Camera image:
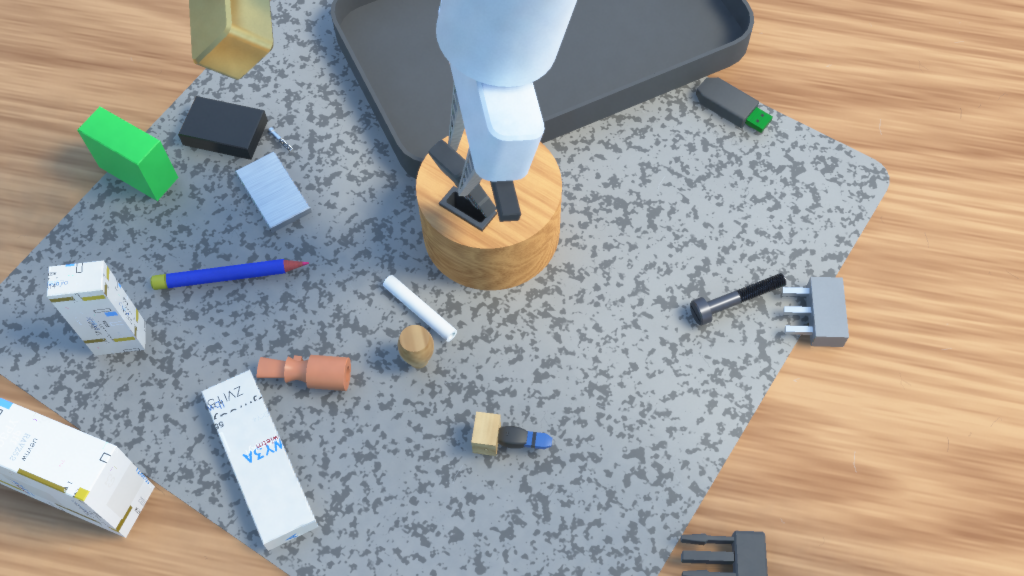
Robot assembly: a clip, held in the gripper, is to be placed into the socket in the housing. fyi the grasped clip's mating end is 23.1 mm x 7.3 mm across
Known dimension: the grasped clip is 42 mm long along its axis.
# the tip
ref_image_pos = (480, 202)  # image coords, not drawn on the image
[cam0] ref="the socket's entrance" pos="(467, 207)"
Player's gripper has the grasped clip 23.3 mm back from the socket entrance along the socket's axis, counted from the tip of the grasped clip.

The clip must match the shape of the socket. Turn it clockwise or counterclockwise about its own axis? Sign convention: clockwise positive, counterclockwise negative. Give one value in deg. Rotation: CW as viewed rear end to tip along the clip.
-16
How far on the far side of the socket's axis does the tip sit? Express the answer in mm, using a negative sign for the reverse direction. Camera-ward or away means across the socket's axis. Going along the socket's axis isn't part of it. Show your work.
Tip at (480, 202), socket at (467, 207)
Gap along the axis ≈ 23.3 mm
Pushed straight in, it lands at (482, 225)
Its miss has a component of 19.5 px closer to the camera
Scale that way ≈ 1.59 px/mm
Offset = 19.5 / 1.59 = 12.3 mm
So: -12.3
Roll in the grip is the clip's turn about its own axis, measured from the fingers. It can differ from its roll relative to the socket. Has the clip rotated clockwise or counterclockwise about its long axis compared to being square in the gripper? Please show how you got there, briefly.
Across its tip, its midline runs from (475, 207) to (485, 198)
Square in the fingers, that would run from (474, 205) to (487, 200)
So it's rolled about 28° counterclockwise
So: Counterclockwise
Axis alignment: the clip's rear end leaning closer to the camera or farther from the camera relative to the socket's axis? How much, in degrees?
Farther, 5°
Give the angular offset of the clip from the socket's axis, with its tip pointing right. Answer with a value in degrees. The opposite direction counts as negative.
20
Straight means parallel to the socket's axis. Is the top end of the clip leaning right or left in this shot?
Left.
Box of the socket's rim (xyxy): [445, 190, 490, 223]
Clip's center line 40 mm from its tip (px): (449, 160)
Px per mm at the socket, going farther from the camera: 1.6
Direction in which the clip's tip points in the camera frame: [0.36, 0.47, 0.80]
